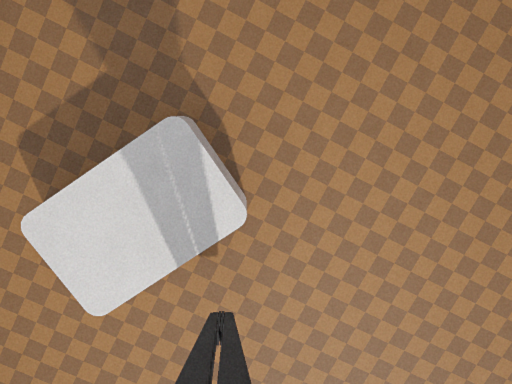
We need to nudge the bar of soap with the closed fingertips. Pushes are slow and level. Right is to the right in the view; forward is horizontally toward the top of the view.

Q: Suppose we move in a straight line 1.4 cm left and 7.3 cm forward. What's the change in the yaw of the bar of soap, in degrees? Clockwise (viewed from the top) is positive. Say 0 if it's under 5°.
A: -42

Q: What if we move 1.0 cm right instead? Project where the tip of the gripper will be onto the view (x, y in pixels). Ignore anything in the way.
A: [243, 317]
